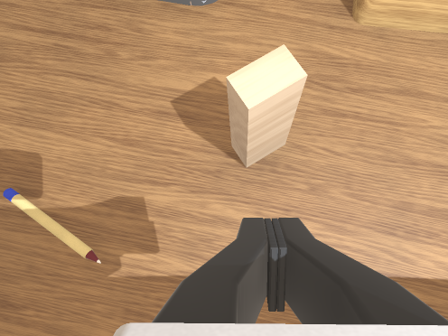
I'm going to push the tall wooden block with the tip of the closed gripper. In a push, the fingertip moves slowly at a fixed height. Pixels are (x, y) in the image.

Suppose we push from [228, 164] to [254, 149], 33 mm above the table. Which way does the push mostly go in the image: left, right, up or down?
right

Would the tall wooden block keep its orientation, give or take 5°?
No
